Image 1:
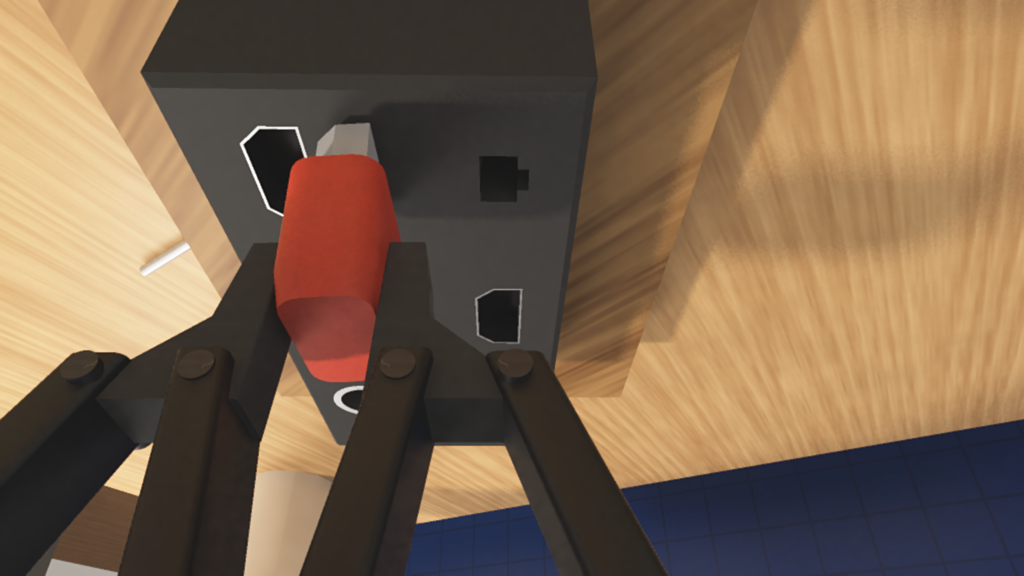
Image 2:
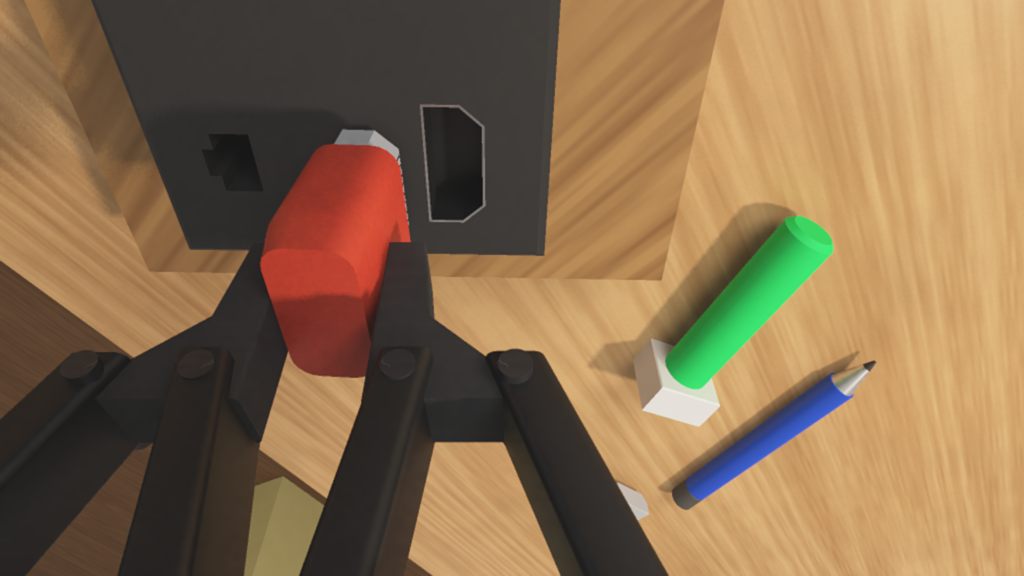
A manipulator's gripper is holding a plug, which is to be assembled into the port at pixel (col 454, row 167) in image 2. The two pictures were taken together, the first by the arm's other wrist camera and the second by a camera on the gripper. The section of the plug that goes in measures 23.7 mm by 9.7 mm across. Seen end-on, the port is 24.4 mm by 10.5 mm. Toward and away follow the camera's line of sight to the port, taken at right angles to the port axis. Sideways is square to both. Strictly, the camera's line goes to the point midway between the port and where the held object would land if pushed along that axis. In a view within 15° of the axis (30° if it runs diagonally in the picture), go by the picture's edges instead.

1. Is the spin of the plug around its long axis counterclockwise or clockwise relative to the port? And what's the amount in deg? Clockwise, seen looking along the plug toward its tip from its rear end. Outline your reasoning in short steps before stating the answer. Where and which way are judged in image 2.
Across its tip, its midline runs from (353, 185) to (404, 187)
Matched to the port, that would run from (353, 185) to (404, 188)
So it's rolled about 1° counterclockwise
Answer: counterclockwise, 1°

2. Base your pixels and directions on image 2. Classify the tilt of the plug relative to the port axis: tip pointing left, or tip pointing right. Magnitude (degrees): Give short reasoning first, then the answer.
Tip at (378, 186)
30 mm back along its center line: (334, 288)
If it were straight, that would be at (347, 290)
The difference has a component of 13.7 px left
At about 6.6 px/mm, that's 13.7 / 6.6 = 2.1 mm
Its rear end leans asin(2.1 / 30) = 4° that way, so its tip points right
Answer: right, 4°

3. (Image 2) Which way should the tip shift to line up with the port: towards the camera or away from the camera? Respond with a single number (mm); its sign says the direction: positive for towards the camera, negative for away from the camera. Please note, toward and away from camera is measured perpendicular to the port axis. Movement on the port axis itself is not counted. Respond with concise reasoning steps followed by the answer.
Image 2: tip at (378, 186), port at (454, 167)
Image 1: tip at (355, 173), port at (284, 178)
Let g be the gap along the axis, d the offset away from image 2's camera, and s the offset to the right in image 2
s ≈ -13.1 mm
In image 2 it looks 5.8 mm out along the axis: 0.52 g + 0.85 d + 0.09 s = 5.8
In image 1 it looks -4.8 mm out along the axis: 0.74 g - 0.66 d + 0.12 s = -4.8
Solving: g = 1.9 mm, d = 7.0 mm
Answer: 7.0
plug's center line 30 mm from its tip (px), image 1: (343, 306)
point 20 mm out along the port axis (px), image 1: (261, 259)
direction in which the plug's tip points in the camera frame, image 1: [-0.07, -0.82, 0.57]
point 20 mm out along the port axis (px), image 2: (446, 229)
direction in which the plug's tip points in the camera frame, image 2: [0.08, -0.65, 0.76]
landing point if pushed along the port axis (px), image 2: (380, 181)
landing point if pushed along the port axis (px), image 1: (356, 165)
